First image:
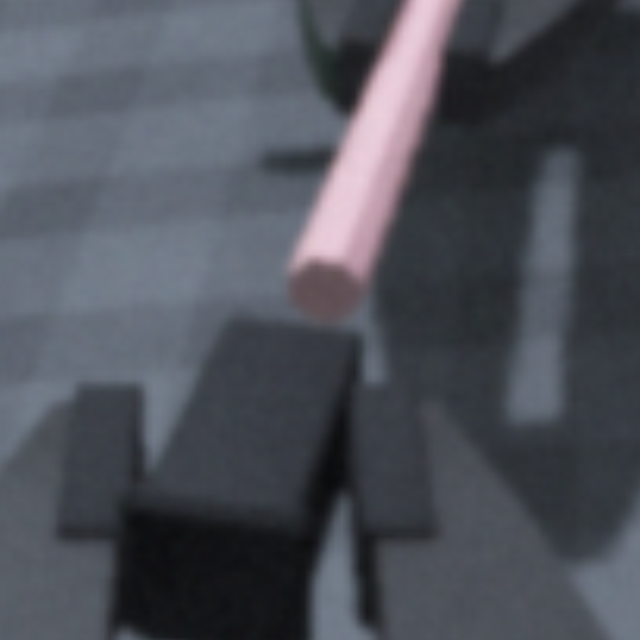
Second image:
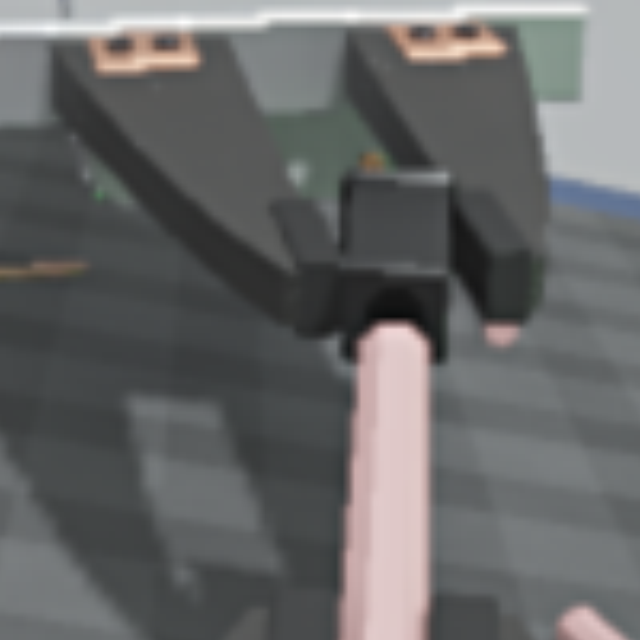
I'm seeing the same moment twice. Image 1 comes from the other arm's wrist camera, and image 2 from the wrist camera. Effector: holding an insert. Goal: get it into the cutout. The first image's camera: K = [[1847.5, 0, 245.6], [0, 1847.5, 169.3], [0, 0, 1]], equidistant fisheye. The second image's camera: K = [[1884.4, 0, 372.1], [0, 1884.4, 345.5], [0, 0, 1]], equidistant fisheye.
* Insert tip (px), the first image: (324, 291)
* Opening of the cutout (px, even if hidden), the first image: (294, 380)
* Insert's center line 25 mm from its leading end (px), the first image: (366, 184)
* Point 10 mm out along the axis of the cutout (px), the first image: (314, 328)
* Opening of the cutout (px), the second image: (395, 317)
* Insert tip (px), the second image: (393, 354)
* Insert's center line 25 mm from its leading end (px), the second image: (389, 457)
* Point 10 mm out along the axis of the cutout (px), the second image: (394, 352)
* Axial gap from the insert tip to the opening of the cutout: 14.5 mm
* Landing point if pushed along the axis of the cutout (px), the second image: (394, 304)
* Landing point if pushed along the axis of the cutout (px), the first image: (295, 364)
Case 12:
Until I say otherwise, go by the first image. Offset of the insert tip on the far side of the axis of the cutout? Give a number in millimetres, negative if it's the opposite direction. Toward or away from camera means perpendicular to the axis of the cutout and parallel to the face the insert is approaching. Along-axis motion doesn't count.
-1.7
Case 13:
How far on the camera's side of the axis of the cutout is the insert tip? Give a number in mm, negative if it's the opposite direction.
1.7
